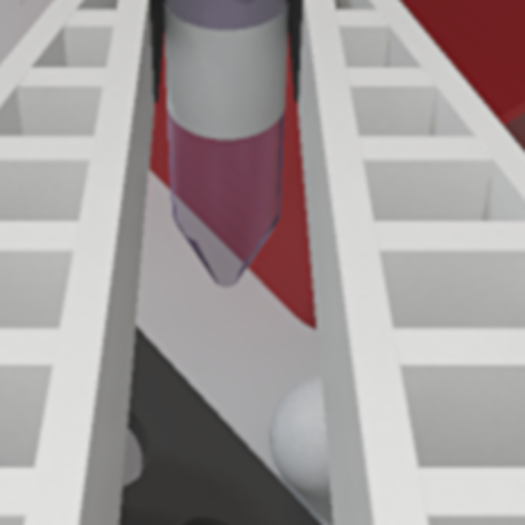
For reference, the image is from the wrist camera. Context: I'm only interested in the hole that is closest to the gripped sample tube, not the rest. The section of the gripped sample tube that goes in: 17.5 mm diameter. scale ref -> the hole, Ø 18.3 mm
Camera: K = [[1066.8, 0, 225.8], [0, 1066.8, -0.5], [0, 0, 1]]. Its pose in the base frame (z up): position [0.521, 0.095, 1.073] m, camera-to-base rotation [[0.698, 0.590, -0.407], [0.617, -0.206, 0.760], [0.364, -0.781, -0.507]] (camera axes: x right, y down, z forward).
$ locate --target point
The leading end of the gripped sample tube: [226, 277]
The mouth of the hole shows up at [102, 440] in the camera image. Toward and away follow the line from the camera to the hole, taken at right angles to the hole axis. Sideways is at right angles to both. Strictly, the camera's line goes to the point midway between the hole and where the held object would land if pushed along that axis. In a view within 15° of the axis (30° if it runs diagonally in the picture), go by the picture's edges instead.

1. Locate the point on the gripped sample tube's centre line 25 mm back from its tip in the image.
[226, 164]
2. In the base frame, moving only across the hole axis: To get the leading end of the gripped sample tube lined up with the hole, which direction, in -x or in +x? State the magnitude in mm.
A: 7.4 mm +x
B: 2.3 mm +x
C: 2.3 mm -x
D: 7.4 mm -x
C
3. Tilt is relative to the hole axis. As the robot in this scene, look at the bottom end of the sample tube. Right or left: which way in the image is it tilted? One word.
right
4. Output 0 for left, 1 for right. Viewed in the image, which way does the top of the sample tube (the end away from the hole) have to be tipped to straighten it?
1
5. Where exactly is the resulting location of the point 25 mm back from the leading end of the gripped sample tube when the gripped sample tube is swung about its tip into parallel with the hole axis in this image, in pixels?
[284, 173]
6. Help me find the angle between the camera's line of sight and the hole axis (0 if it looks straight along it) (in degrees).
37
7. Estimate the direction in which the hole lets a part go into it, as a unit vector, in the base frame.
[0.00, 0.00, -1.00]
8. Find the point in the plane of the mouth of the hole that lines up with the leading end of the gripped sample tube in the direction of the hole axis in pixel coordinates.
[142, 426]
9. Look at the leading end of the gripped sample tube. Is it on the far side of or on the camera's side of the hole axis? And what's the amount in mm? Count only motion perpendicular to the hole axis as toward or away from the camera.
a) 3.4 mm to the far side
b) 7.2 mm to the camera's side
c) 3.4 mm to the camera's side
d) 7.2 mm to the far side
d
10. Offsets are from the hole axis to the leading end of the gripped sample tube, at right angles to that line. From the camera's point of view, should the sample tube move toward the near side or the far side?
Toward the near side.
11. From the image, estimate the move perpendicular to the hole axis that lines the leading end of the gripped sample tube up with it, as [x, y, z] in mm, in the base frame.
[-2.3, -8.6, 0.0]
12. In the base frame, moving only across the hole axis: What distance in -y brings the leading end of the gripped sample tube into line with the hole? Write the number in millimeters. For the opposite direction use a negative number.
8.6
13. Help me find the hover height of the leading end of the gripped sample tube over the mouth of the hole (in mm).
43.6
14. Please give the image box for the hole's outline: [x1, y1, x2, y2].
[54, 397, 149, 488]
